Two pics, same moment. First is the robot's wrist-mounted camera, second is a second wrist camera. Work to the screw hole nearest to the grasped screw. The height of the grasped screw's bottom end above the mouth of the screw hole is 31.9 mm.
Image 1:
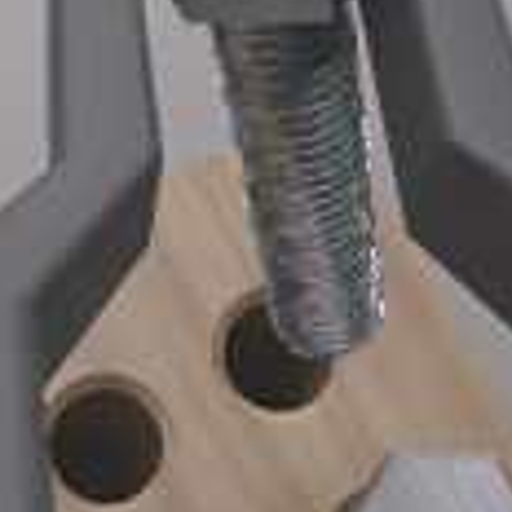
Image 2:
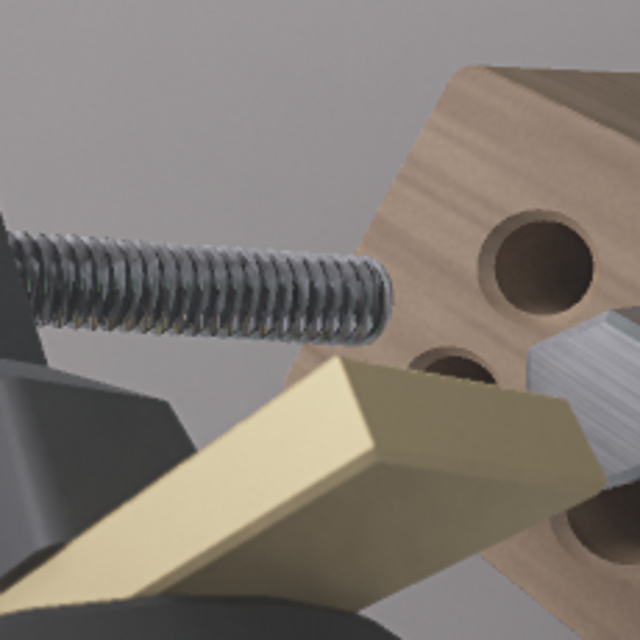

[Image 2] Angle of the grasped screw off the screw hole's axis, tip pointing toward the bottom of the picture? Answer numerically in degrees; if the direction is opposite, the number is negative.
9
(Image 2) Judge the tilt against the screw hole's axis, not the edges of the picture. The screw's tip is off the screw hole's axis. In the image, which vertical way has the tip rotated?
Down
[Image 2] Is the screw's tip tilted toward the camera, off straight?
Yes.
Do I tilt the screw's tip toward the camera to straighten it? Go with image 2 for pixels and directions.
No.
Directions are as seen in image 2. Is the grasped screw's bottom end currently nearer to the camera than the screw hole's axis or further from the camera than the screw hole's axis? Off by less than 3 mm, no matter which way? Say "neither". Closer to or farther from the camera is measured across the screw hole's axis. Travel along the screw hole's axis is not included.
neither
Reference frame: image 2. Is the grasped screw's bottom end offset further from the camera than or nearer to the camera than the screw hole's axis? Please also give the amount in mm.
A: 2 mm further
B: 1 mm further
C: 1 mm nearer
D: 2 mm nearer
B
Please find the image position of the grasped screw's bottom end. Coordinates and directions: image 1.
[327, 310]
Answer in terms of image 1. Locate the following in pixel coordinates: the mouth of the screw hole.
[280, 353]
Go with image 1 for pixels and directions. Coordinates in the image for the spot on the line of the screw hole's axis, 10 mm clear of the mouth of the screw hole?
[298, 337]
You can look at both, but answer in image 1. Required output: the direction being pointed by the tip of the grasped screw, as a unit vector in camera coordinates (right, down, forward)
[0.19, 0.55, 0.81]
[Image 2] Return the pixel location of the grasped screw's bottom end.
[365, 302]
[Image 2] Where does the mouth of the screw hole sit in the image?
[536, 268]
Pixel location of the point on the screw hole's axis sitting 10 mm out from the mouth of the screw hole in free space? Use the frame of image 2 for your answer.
[487, 273]
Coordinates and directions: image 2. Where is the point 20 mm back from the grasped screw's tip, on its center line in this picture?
[194, 290]
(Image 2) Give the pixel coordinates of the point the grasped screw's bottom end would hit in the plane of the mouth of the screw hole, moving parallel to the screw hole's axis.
[531, 284]
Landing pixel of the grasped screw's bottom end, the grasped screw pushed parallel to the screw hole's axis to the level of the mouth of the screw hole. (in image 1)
[267, 367]
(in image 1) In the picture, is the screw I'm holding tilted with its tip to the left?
No
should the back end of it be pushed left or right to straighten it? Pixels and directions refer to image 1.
right
